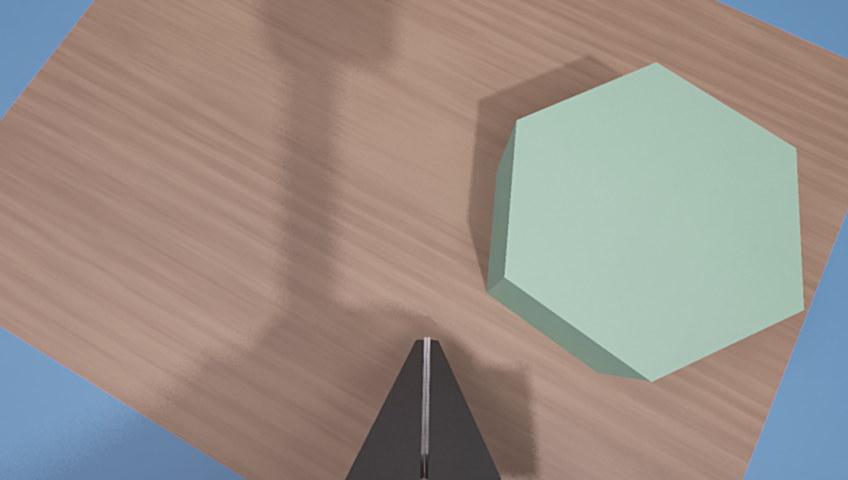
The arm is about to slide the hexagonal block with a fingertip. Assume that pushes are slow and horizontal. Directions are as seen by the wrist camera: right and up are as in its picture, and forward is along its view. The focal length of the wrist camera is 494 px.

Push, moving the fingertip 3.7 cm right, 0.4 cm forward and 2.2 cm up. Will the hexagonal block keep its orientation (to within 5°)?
Yes

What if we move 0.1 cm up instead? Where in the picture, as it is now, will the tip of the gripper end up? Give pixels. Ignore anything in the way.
(426, 344)

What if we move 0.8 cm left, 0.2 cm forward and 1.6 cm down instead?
(397, 403)
